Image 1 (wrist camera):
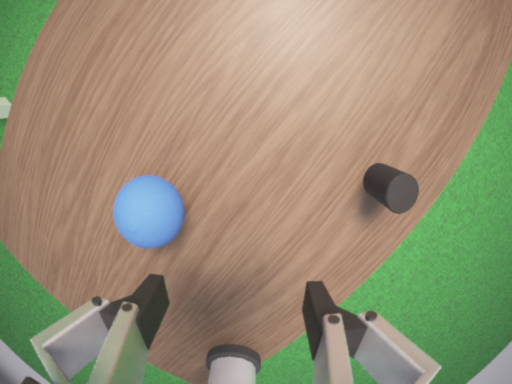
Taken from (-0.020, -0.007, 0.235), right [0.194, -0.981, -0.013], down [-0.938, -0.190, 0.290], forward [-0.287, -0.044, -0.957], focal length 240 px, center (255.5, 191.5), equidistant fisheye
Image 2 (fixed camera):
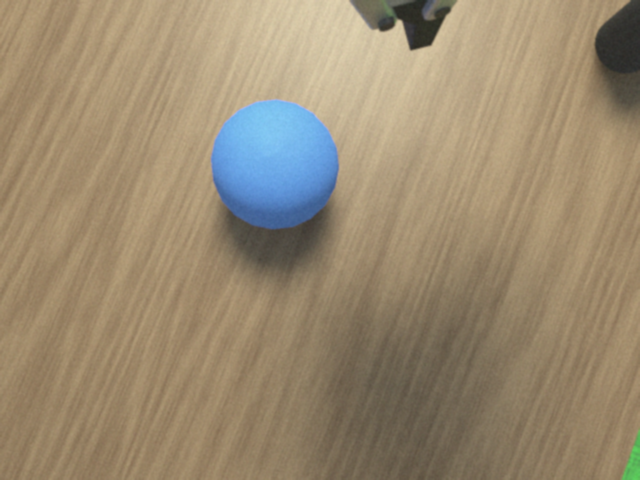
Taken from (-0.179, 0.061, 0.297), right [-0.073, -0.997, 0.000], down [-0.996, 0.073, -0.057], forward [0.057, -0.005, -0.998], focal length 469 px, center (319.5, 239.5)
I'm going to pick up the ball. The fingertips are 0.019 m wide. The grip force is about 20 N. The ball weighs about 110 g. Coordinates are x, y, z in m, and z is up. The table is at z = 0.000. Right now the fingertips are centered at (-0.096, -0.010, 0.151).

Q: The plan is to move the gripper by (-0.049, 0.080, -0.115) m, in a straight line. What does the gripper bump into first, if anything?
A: The ball
